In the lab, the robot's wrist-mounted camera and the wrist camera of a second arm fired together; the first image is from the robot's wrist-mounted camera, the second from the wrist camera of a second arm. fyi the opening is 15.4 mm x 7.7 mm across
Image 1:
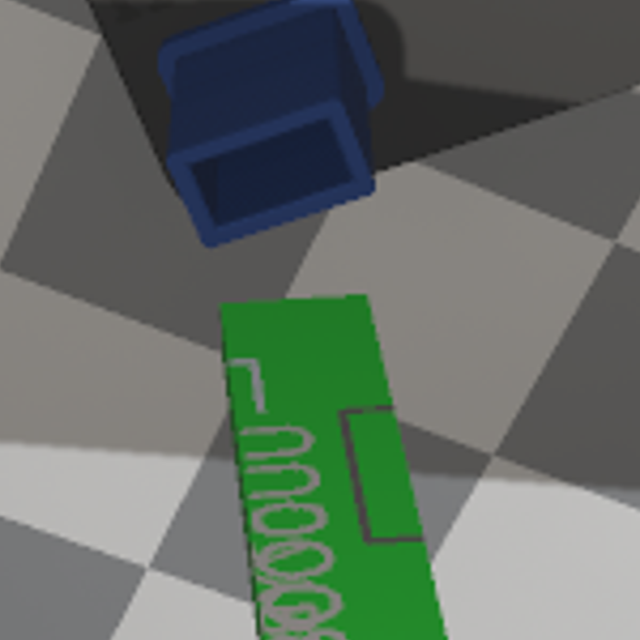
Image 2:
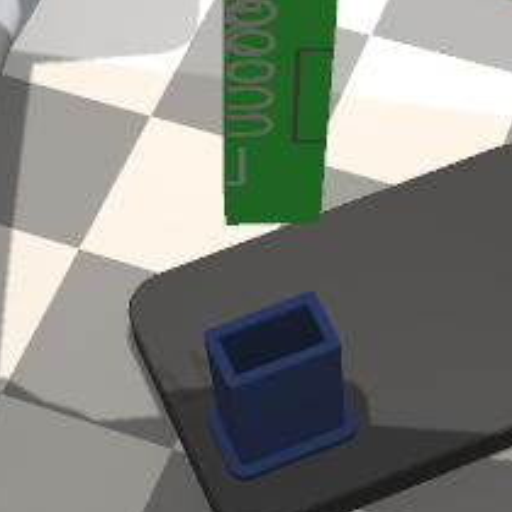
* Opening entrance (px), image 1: [271, 175]
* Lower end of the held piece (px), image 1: [294, 323]
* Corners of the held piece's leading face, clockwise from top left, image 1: [219, 301], [367, 291], [367, 345], [221, 355]
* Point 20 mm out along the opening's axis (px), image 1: [271, 267]
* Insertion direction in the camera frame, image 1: [-0.03, -0.46, 0.89]
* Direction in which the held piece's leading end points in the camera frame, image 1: [-0.11, -0.49, 0.87]
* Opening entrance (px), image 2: [271, 338]
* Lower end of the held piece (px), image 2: [271, 208]
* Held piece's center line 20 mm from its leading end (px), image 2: [274, 119]
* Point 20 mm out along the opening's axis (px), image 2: [263, 264]
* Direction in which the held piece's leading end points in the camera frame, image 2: [-0.06, 0.45, 0.89]
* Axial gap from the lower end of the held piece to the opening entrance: 32 mm
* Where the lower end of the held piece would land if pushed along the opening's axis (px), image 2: [284, 332]
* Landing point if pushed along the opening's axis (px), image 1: [291, 167]
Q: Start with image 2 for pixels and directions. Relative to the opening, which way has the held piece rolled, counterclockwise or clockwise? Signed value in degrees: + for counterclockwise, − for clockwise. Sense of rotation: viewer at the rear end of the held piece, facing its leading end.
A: -19
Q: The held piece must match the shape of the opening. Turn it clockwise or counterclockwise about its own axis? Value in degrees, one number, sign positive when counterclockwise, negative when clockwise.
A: 19
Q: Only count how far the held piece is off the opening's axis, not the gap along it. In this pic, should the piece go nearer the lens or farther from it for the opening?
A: Nearer
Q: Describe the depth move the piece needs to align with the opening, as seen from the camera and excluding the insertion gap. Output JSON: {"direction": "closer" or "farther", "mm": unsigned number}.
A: {"direction": "closer", "mm": 1}
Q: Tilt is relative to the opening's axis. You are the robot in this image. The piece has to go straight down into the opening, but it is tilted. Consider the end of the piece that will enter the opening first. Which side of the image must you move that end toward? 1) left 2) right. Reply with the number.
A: 2
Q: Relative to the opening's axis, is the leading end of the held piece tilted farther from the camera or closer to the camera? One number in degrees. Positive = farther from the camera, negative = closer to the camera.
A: 2
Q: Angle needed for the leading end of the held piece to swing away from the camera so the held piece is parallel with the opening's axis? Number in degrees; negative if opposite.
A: -2
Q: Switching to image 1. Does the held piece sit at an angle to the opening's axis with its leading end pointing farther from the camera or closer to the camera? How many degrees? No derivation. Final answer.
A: 2 deg closer
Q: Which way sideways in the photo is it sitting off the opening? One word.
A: right
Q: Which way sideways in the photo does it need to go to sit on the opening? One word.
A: left
